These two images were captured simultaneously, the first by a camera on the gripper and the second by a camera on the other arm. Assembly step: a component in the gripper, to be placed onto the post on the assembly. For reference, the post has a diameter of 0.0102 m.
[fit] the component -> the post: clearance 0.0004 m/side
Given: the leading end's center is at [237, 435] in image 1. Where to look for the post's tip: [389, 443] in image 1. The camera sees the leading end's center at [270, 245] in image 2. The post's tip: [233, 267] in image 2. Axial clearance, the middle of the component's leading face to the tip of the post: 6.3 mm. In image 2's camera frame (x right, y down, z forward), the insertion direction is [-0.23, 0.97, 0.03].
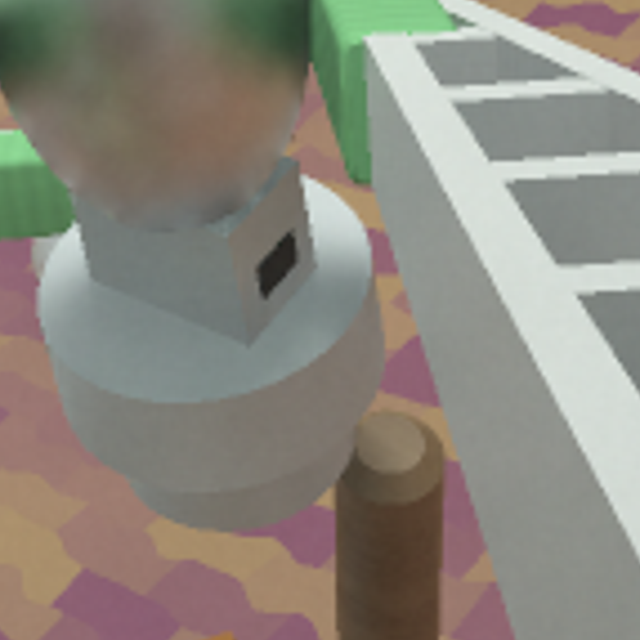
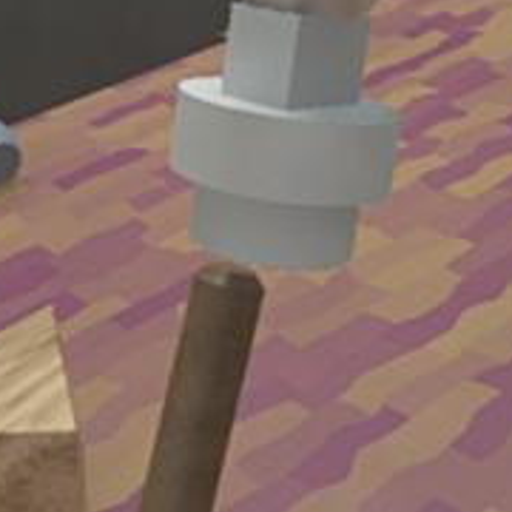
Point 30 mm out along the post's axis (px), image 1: [390, 212]
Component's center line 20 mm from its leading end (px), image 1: [201, 266]
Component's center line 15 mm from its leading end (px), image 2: [286, 131]
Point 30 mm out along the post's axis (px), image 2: [283, 57]
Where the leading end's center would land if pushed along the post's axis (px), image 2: [258, 293]
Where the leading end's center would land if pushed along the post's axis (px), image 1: [240, 480]

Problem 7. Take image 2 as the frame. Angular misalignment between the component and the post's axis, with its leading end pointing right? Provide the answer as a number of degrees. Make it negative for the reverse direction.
5

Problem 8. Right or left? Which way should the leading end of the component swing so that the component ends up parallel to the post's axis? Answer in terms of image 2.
Left

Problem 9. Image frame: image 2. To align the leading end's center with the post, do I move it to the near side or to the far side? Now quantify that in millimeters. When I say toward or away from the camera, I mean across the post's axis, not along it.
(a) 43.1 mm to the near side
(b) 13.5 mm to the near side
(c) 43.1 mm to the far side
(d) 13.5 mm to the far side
d

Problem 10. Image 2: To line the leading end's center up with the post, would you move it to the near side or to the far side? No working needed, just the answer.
Far side

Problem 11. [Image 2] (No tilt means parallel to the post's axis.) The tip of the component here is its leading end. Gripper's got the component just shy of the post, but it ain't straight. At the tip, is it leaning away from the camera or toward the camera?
Away

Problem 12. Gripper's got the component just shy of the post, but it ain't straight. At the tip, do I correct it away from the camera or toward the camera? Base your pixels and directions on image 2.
Toward

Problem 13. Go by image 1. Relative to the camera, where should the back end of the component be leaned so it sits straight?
Toward the camera

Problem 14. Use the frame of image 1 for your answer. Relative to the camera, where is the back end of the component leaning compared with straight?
Away from the camera
